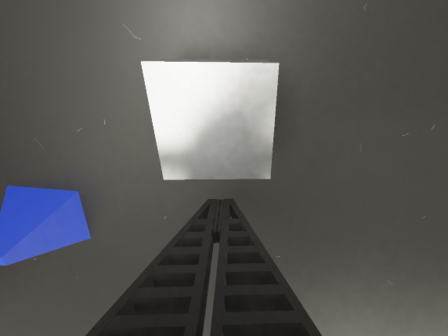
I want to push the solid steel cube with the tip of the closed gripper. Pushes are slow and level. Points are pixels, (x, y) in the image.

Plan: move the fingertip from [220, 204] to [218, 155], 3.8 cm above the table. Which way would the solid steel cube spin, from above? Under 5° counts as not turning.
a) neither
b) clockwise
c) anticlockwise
a
